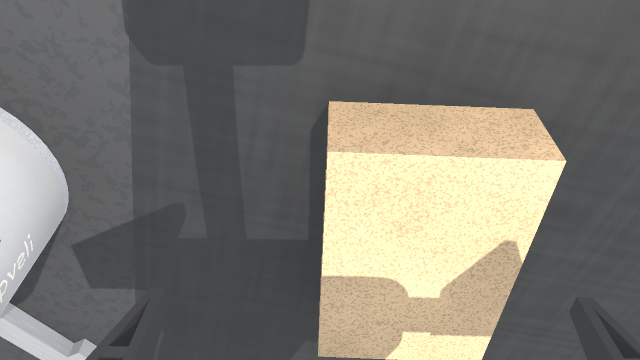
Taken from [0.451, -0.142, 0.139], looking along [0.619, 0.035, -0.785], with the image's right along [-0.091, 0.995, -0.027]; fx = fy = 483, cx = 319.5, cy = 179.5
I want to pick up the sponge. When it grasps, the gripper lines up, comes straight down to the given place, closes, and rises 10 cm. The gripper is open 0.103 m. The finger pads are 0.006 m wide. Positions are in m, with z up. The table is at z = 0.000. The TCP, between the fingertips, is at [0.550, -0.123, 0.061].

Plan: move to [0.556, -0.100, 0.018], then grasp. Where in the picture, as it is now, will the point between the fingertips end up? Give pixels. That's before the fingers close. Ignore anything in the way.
[426, 213]

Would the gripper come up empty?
No.
